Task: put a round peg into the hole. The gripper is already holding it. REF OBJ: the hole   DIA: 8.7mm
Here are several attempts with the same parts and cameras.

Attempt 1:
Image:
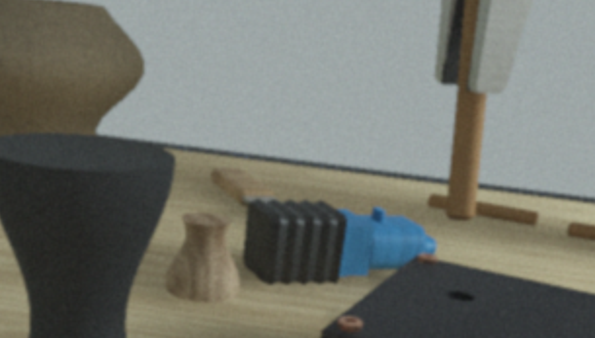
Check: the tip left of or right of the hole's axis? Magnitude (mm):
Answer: left, 4.4 mm
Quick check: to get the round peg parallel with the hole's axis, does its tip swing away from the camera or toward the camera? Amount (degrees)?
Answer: away, 9.8°
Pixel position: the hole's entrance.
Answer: (459, 295)
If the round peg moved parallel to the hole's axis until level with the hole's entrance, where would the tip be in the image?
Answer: (444, 294)

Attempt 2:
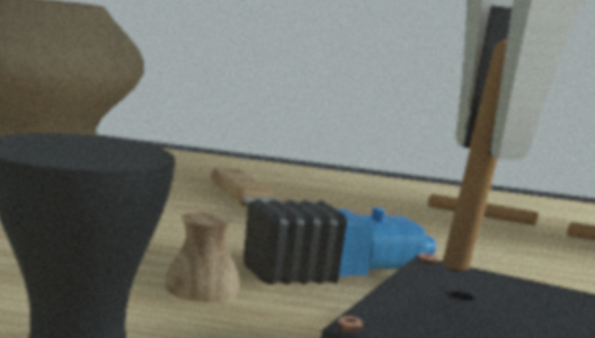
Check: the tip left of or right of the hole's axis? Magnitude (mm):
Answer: left, 3.1 mm
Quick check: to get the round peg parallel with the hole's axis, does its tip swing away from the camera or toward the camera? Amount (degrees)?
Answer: toward, 8.2°
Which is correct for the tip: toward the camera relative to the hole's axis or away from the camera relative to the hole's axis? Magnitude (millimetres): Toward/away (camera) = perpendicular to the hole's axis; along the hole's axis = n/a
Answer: away, 2.6 mm
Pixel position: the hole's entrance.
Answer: (459, 295)
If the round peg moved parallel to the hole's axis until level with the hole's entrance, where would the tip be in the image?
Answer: (449, 291)

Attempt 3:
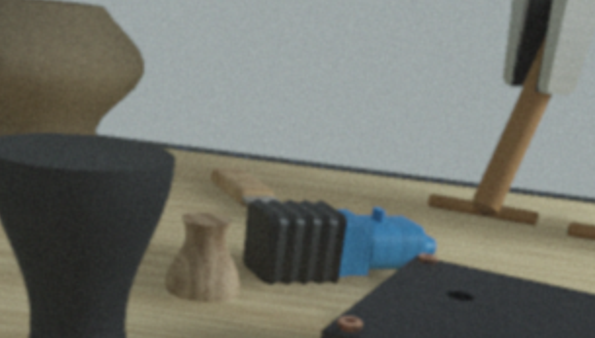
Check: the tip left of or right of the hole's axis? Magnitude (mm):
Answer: right, 1.3 mm
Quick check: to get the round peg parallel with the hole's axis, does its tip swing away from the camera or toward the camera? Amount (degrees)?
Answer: away, 20.3°
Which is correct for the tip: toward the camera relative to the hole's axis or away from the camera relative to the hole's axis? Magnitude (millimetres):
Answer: toward, 4.9 mm
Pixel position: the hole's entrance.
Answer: (459, 295)
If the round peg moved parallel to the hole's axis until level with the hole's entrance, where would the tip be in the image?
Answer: (463, 301)

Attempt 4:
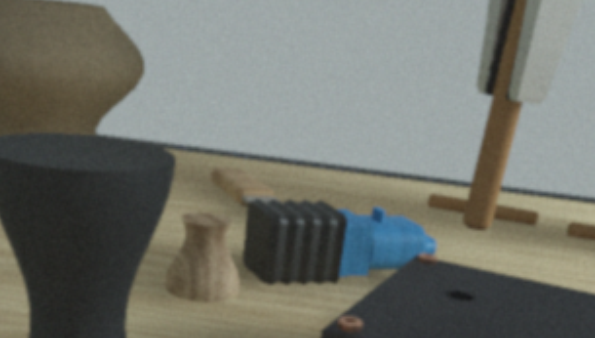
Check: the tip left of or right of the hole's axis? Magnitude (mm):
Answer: right, 0.3 mm
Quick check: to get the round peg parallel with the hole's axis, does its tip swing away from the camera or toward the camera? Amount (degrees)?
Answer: away, 2.5°
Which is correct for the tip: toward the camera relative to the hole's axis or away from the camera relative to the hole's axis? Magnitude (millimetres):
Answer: toward, 1.3 mm
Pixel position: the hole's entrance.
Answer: (459, 295)
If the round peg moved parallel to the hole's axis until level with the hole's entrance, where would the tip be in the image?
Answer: (460, 297)

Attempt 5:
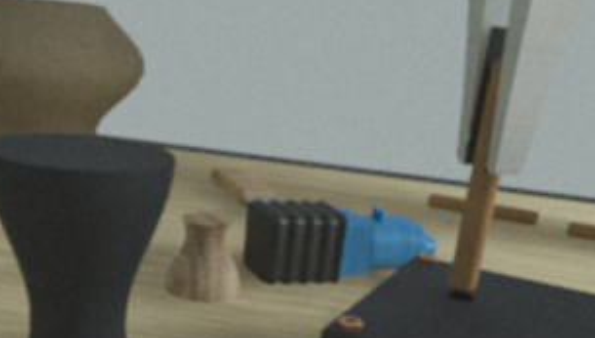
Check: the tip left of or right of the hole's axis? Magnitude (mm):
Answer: 0.0 mm
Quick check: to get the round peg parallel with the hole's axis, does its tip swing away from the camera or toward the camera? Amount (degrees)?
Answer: 0.0°
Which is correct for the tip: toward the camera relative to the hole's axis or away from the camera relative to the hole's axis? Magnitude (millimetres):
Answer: 0.0 mm
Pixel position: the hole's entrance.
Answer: (459, 295)
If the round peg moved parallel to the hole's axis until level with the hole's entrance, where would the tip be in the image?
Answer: (459, 295)

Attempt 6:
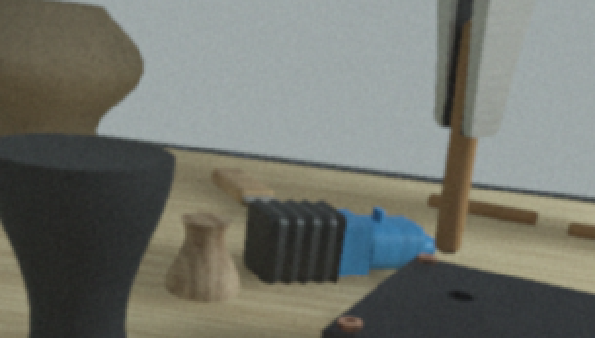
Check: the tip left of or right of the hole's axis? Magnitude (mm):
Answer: left, 6.3 mm
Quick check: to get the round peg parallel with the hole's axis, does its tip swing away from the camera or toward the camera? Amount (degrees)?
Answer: toward, 5.3°
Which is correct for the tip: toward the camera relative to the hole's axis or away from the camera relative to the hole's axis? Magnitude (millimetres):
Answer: away, 6.6 mm
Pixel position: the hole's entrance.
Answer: (459, 295)
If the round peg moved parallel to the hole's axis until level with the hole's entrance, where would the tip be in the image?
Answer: (439, 285)

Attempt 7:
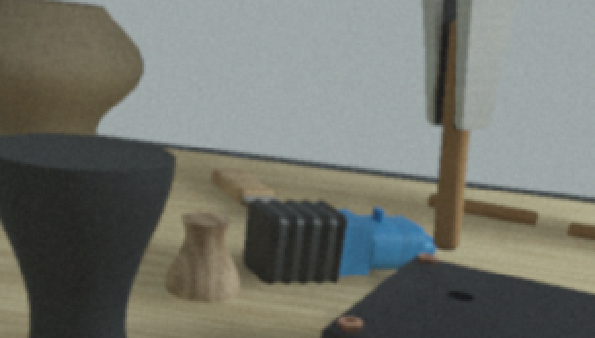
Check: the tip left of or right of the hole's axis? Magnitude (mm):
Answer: left, 6.7 mm
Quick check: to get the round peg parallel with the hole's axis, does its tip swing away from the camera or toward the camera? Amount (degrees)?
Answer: away, 0.3°
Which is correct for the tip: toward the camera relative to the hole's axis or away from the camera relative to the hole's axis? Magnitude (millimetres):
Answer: away, 8.1 mm
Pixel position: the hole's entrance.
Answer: (459, 295)
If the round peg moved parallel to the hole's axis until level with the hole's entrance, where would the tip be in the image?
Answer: (438, 284)

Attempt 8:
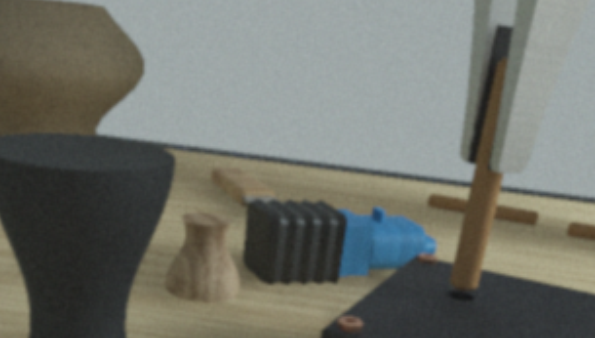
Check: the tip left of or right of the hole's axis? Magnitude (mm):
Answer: right, 0.3 mm
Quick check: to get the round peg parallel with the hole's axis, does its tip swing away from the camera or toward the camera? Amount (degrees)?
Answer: away, 1.5°
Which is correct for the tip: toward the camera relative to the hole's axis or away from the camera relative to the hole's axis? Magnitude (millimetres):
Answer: toward, 0.2 mm
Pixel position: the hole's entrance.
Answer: (459, 295)
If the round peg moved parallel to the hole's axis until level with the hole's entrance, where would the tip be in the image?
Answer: (460, 296)
